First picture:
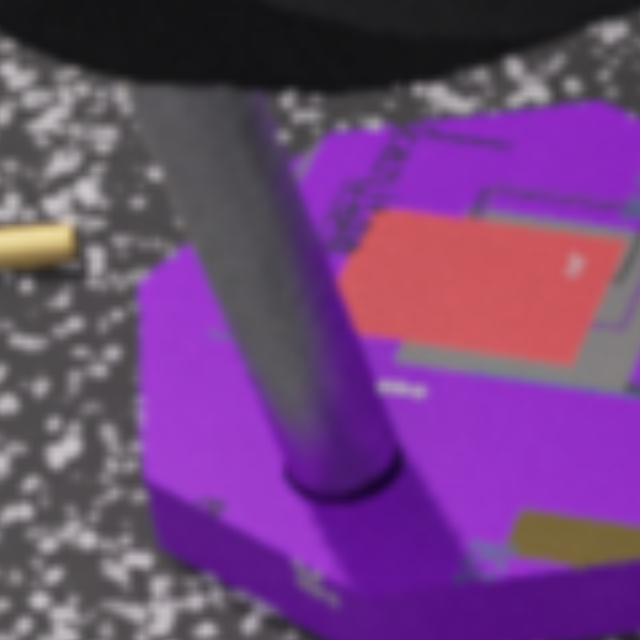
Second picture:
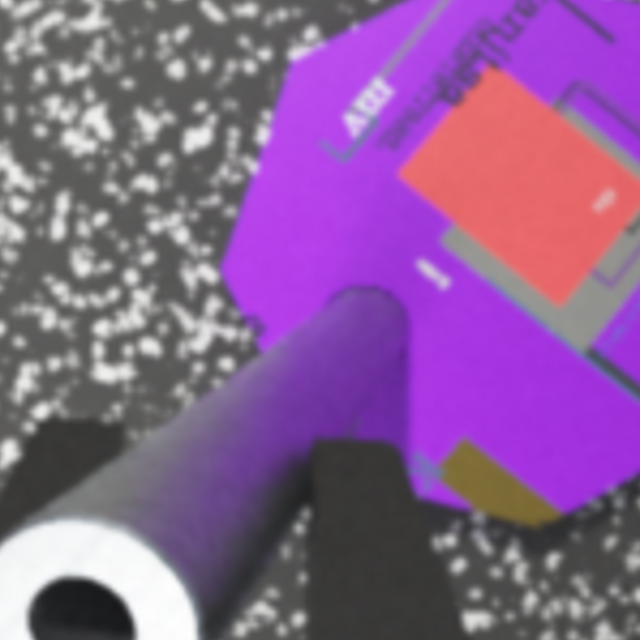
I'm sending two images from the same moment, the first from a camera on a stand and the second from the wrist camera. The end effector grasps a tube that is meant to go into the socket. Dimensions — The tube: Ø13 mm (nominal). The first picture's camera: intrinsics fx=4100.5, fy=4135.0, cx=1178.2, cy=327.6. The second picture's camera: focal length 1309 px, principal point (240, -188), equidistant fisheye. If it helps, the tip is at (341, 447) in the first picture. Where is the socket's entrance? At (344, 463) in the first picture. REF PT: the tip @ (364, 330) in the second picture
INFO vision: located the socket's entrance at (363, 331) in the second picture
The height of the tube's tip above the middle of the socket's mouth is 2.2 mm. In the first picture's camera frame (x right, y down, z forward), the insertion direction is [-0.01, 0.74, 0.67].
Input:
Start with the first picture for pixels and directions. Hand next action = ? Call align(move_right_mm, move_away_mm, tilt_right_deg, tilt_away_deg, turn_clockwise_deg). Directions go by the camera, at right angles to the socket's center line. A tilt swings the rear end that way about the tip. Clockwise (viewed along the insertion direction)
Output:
align(0.0, -0.2, 8, 5, 0)
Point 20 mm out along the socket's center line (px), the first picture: (321, 332)
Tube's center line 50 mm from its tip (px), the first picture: (217, 148)
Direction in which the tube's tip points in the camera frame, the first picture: [0.11, 0.64, 0.76]
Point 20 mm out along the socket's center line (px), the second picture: (370, 342)
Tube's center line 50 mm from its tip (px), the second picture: (309, 391)
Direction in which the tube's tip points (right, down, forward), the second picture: [0.21, 0.26, 0.94]
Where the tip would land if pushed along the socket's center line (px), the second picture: (363, 329)
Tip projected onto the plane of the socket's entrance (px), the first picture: (343, 461)
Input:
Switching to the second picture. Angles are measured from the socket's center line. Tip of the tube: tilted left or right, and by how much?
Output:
Right by 9.3°
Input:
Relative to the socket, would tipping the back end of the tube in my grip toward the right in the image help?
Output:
Yes
